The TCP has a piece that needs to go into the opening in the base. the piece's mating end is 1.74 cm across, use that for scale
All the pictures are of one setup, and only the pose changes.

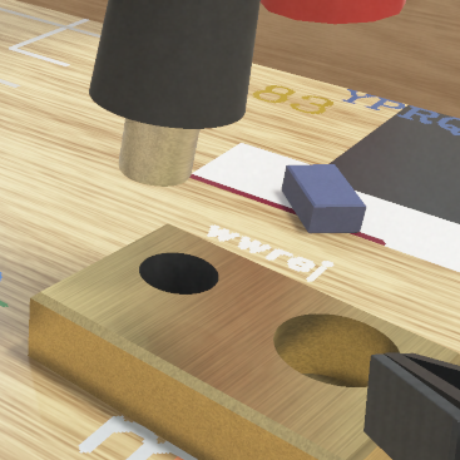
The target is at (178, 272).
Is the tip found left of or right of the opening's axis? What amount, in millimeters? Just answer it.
9 mm left

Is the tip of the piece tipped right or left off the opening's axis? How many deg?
3 deg left

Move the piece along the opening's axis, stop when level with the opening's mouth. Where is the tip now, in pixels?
(143, 261)

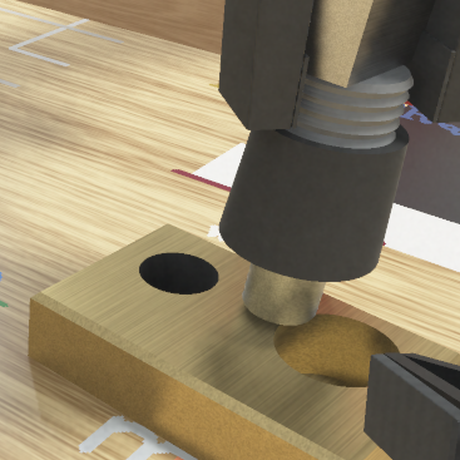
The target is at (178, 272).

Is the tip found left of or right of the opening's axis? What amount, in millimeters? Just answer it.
25 mm right

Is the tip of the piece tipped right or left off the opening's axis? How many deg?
3 deg left

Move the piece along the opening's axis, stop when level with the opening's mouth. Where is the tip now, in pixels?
(277, 307)

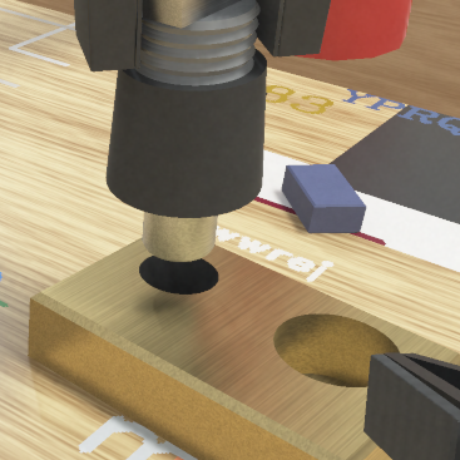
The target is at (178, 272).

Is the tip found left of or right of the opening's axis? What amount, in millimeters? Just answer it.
1 mm left

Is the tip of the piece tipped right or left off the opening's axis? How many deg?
3 deg right

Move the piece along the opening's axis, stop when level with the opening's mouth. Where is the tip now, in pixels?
(173, 275)

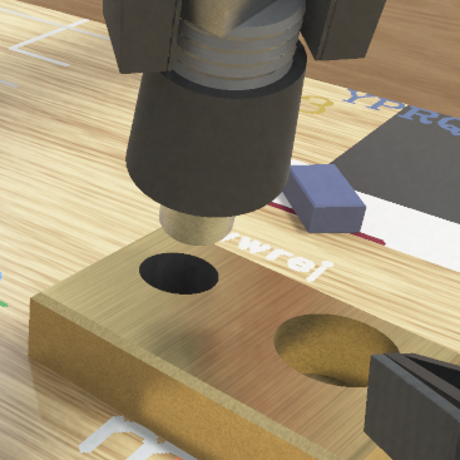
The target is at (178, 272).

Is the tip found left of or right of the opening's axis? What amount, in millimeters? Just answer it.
2 mm right

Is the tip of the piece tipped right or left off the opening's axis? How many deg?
1 deg left

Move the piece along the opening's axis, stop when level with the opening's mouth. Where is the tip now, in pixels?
(186, 282)

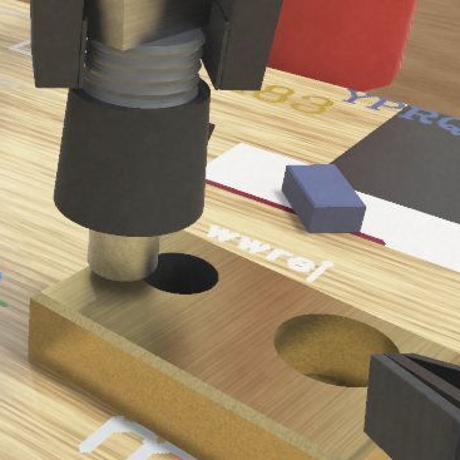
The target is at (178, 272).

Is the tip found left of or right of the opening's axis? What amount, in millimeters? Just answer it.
14 mm left

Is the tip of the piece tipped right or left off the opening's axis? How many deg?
0 deg

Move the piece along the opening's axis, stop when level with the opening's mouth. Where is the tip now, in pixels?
(121, 270)

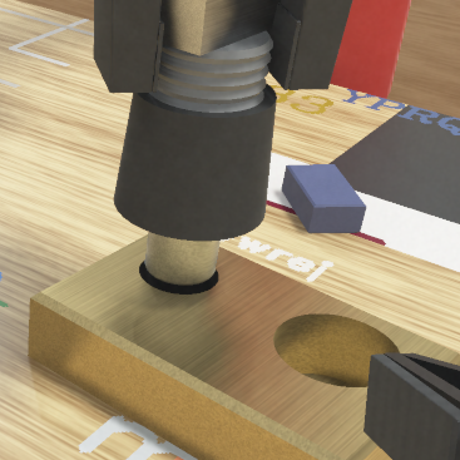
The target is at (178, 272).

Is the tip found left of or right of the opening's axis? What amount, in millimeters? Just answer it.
0 mm

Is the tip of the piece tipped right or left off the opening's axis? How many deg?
0 deg

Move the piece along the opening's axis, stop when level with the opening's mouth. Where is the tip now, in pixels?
(178, 272)

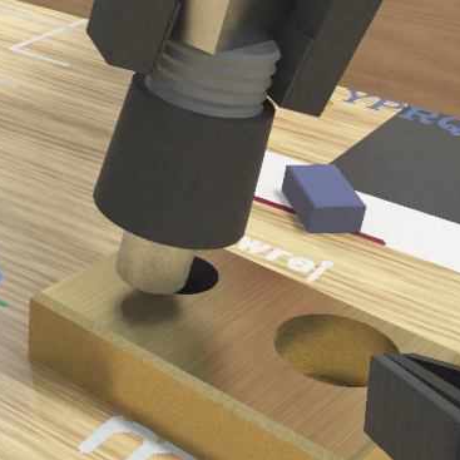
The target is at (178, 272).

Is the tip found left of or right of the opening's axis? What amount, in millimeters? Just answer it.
7 mm left

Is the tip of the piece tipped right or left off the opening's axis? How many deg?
8 deg left

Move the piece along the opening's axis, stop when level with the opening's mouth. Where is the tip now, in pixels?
(147, 290)

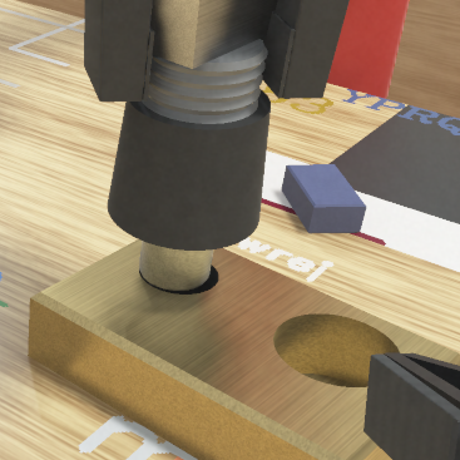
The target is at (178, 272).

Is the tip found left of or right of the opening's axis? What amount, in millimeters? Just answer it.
1 mm left

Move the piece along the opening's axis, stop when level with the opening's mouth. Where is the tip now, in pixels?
(173, 274)
